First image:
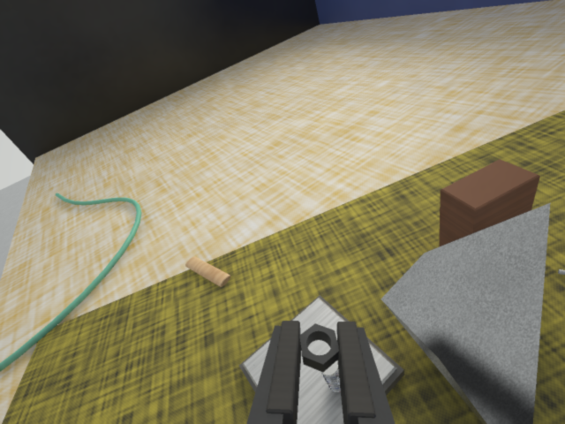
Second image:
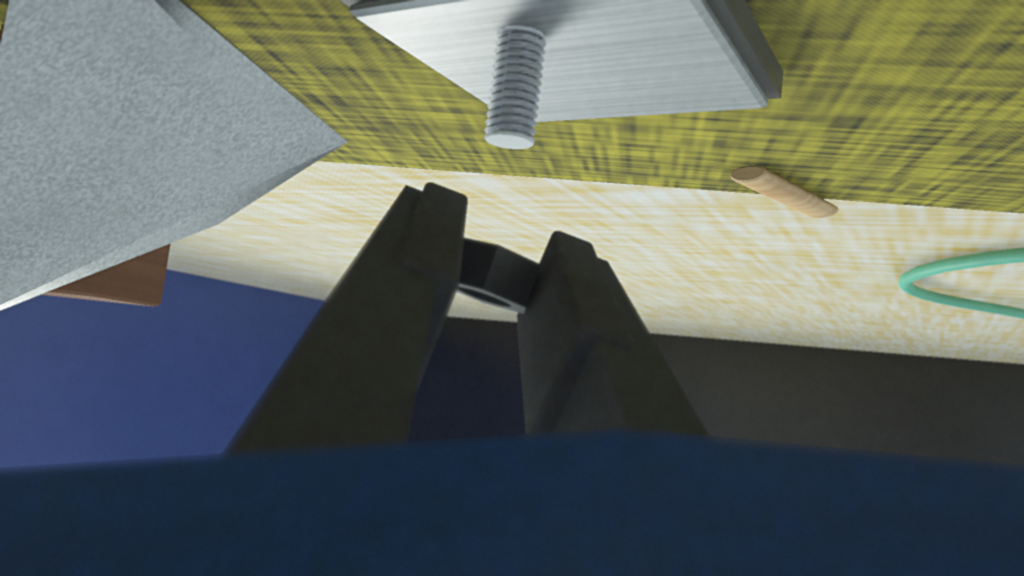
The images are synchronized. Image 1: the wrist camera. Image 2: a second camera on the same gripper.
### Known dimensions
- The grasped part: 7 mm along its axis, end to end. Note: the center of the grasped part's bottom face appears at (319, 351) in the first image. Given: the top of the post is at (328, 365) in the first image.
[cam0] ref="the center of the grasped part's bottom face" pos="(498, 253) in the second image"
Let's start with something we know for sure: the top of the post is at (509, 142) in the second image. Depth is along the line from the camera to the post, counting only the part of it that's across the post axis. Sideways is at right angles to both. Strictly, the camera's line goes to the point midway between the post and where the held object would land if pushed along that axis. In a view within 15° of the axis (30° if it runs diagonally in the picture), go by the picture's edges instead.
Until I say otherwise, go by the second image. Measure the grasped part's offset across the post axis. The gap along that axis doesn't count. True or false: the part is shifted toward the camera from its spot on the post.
True
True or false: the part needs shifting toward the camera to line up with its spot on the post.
False
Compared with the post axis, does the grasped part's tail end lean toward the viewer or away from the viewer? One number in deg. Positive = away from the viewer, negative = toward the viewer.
-2
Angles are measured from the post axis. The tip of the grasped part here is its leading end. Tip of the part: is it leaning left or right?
Right.
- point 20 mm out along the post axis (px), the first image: (317, 341)
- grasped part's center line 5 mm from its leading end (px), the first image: (319, 345)
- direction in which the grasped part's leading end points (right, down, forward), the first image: [0.07, 0.76, 0.64]
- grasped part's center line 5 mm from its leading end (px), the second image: (487, 285)
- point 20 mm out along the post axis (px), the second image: (493, 270)
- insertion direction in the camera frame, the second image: [0.12, -0.99, 0.10]
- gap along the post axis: 17.8 mm
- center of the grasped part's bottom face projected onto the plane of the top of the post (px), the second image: (512, 137)
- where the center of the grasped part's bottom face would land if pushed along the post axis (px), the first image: (329, 372)
